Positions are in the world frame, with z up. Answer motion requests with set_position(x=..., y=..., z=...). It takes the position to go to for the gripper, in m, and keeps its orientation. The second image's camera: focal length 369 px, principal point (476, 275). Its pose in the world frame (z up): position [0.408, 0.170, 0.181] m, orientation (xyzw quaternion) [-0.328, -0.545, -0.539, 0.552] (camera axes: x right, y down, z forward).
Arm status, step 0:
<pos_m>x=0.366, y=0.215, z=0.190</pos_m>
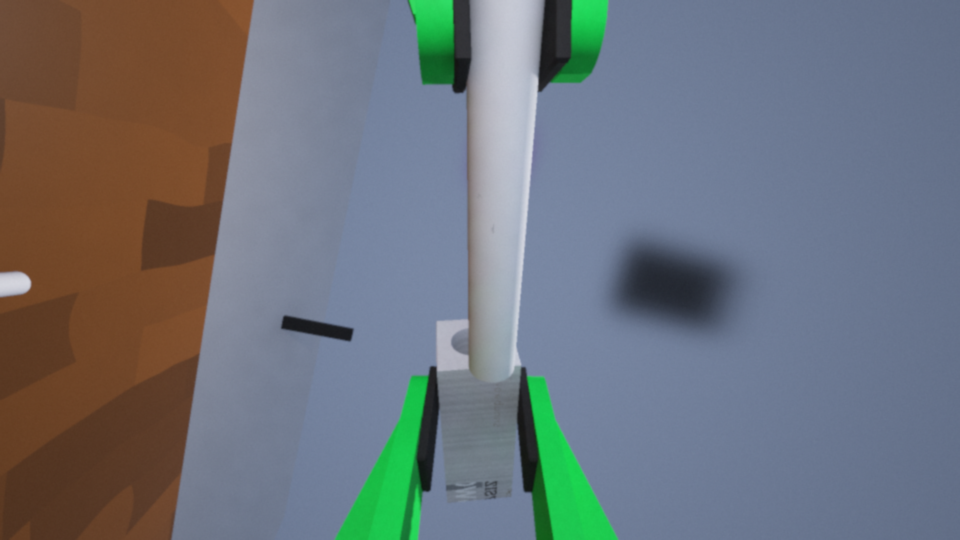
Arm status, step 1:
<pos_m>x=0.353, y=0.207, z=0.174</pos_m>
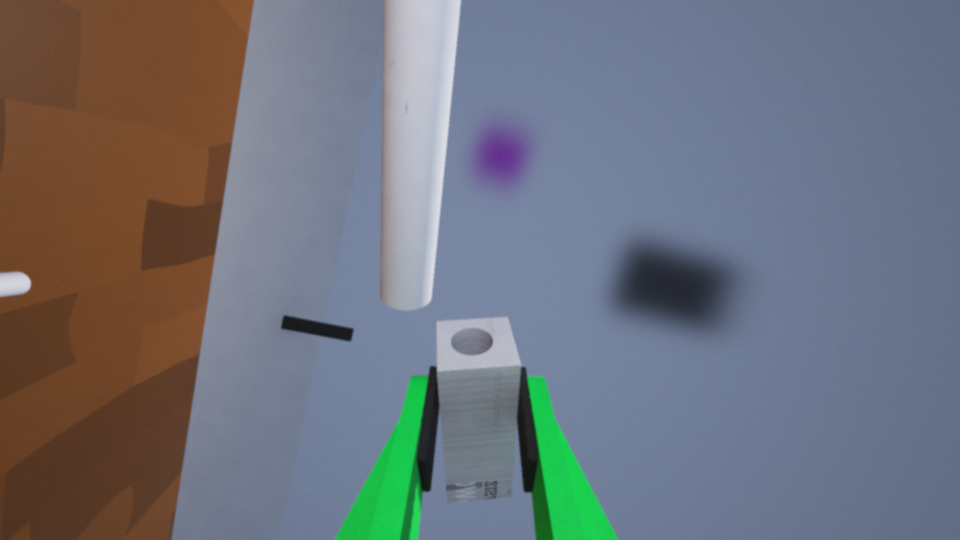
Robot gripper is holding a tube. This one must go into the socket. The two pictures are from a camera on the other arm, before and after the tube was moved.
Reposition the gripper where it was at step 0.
set_position(x=0.366, y=0.215, z=0.190)

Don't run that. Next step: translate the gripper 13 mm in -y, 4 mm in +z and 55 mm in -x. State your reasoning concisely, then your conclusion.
Now at x=0.353, y=0.207, z=0.174
Move by x=-0.055, y=-0.013, z=0.004
x: 0.353 - 0.055 = 0.298
y: 0.207 - 0.013 = 0.194
z: 0.174 + 0.004 = 0.178
Final answer: set_position(x=0.298, y=0.194, z=0.178)
